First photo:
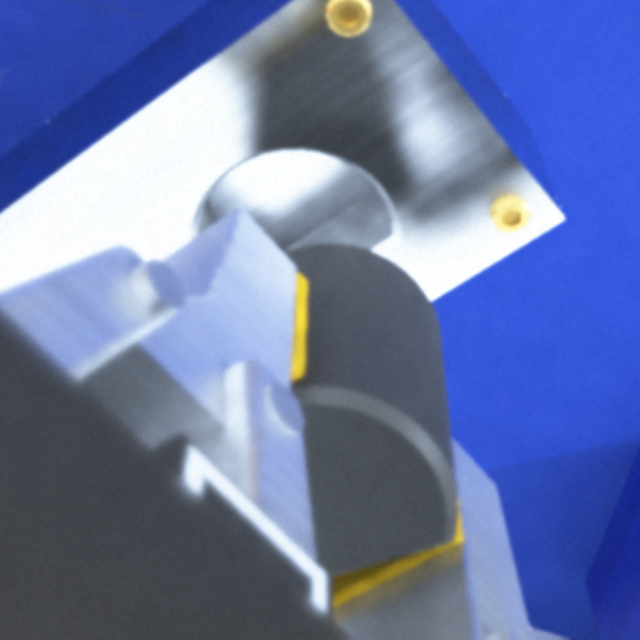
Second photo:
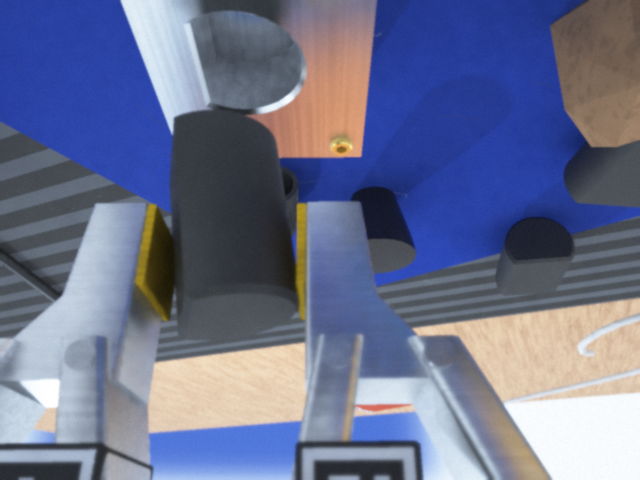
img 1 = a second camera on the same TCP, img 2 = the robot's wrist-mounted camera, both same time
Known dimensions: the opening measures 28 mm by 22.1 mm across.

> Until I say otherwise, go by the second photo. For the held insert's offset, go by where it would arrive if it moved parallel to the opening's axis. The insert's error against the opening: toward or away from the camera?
Away

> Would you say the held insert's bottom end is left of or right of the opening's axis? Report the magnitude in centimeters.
left, 0.40 cm

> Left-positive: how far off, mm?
4.0 mm

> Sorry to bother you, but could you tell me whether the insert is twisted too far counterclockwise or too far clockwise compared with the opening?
Clockwise

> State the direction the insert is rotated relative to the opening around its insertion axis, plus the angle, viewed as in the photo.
clockwise, 16°

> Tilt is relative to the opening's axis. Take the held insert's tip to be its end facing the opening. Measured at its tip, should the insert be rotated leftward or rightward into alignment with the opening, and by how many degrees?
Rightward, 9°
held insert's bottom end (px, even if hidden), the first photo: [333, 338]
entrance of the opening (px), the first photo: [295, 242]
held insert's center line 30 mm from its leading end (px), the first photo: [321, 476]
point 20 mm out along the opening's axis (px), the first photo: [293, 326]
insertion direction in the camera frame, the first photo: [0.02, -0.45, 0.89]
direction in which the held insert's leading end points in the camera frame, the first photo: [0.08, -0.30, 0.95]
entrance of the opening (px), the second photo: [237, 68]
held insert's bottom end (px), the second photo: [210, 149]
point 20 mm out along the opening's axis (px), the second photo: [231, 141]
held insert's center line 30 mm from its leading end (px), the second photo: [223, 284]
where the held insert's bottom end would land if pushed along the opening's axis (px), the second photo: [218, 78]
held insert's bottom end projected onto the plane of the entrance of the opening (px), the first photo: [331, 254]

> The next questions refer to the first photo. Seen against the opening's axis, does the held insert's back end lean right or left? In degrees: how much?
left, 3°

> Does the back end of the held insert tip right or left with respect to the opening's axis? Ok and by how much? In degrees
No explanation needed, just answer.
left, 3°
